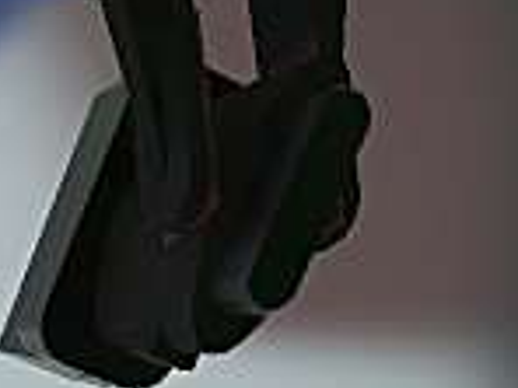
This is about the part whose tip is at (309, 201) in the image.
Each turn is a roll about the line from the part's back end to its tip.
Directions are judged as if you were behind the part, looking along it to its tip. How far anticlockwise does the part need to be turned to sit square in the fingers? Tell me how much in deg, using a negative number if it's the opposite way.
-15.0
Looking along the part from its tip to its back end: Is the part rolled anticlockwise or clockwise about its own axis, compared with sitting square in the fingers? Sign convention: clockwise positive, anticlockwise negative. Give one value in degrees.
15.0
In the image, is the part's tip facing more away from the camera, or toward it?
toward
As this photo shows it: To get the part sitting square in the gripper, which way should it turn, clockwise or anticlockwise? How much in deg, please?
anticlockwise, 15.0 deg
